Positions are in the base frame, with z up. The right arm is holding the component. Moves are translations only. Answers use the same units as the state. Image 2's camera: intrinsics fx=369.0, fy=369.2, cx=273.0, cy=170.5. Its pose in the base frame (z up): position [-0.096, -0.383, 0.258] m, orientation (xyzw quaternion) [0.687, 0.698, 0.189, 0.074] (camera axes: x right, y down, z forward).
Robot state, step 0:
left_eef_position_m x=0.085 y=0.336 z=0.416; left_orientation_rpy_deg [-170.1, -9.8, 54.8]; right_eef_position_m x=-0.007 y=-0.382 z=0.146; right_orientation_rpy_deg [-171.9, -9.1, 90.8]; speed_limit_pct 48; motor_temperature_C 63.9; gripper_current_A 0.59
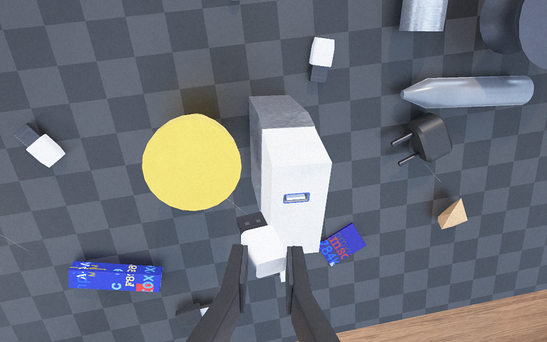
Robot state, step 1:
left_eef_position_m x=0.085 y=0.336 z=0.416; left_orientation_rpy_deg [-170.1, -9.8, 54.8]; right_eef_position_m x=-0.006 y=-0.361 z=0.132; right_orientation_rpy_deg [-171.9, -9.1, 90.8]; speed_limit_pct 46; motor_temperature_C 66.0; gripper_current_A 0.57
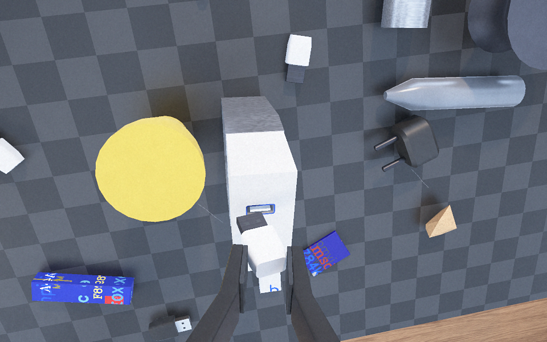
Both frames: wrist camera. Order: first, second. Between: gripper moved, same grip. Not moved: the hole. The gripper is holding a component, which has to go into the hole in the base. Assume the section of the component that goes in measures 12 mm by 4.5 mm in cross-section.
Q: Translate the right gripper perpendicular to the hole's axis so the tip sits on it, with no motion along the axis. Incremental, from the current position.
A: x=-0.001 y=0.006 z=0.000

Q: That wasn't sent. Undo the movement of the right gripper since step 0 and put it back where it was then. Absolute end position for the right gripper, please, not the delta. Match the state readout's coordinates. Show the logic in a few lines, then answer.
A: Now at x=-0.006 y=-0.361 z=0.132
Move by x=-0.001 y=-0.021 z=0.014
x: -0.006 - 0.001 = -0.007
y: -0.361 - 0.021 = -0.382
z: 0.132 + 0.014 = 0.146
Answer: x=-0.007 y=-0.382 z=0.146

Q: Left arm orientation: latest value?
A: [-170.1, -9.8, 54.8]
